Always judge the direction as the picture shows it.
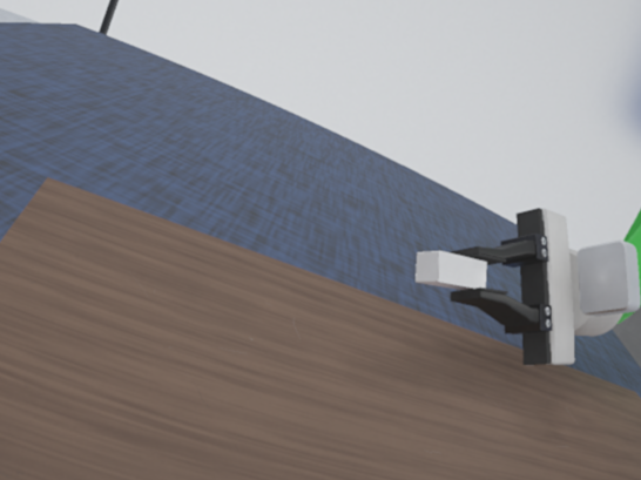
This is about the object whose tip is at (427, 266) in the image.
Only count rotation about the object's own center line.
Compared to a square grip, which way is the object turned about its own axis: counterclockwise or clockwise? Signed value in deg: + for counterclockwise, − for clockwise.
-6
